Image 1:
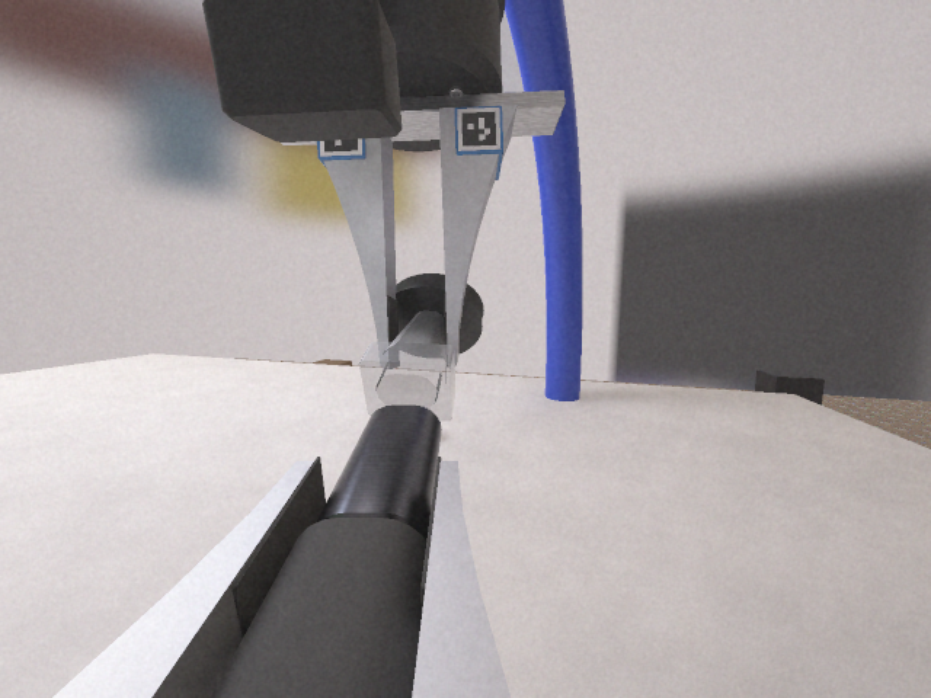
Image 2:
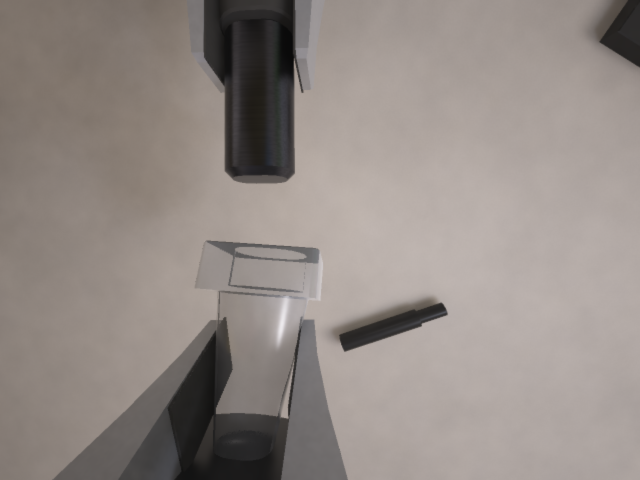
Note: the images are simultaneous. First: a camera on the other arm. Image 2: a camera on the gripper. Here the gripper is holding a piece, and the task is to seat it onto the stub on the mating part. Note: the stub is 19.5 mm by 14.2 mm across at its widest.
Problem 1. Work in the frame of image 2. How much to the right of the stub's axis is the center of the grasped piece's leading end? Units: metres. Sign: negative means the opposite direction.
0.0028
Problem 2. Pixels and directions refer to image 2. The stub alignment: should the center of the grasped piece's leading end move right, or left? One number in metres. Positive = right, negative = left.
-0.0028
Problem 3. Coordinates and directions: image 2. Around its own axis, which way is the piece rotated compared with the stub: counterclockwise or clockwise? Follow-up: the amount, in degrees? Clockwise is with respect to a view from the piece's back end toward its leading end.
counterclockwise, 1°
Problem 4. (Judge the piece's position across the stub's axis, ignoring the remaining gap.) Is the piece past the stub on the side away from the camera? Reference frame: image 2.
No
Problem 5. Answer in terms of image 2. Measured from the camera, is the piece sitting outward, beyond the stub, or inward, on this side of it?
Inward
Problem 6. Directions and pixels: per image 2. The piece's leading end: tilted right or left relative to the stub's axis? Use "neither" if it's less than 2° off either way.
right
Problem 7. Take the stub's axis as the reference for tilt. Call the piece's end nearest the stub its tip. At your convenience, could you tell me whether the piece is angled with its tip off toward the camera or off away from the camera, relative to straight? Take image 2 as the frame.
Away
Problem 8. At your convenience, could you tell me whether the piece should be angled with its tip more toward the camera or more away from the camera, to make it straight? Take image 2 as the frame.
Toward
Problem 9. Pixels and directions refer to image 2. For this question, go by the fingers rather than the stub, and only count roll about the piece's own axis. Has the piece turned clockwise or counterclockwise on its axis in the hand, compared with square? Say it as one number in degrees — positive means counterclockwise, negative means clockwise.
2
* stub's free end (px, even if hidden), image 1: (405, 425)
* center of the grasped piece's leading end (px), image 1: (406, 392)
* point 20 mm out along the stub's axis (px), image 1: (415, 394)
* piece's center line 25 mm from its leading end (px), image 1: (421, 350)
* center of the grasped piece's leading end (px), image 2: (271, 253)
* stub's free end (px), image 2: (260, 179)
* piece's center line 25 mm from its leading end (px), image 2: (257, 350)
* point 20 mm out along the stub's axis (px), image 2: (260, 250)
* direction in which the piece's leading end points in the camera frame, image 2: [0.08, -0.96, 0.28]
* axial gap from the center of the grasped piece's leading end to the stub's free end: 0.0209 m
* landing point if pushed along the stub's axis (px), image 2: (270, 179)
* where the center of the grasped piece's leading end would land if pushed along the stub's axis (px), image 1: (394, 425)
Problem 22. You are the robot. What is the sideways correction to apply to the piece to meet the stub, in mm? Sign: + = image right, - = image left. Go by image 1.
+2.8 mm
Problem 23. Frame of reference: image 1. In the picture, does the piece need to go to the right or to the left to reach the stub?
It needs to go to the right.
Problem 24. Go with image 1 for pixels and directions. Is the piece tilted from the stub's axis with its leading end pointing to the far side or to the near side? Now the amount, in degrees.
far side, 15°
